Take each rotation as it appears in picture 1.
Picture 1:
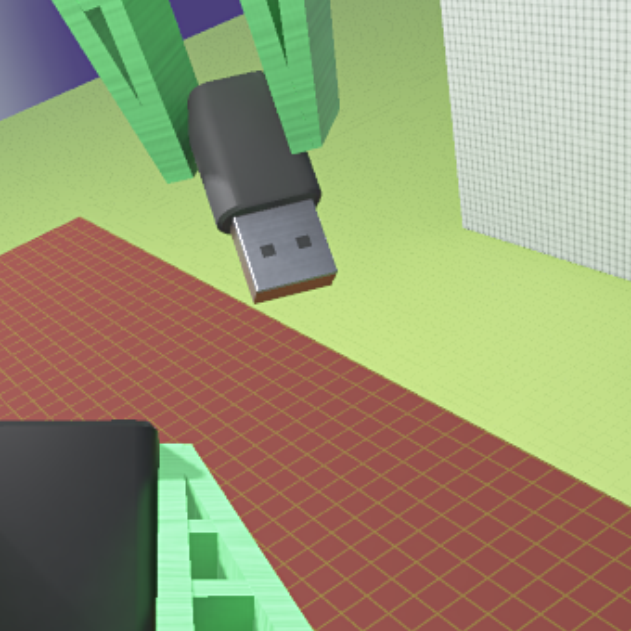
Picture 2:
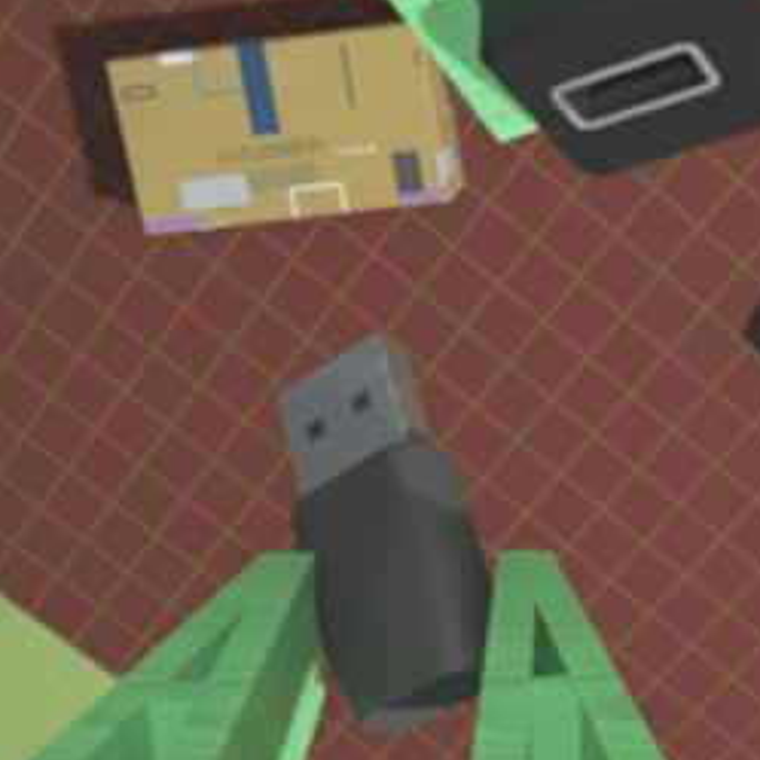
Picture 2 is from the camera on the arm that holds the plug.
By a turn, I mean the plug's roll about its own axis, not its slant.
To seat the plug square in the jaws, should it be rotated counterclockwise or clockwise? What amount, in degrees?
32 degrees counterclockwise
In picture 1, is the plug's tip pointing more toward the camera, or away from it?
Toward
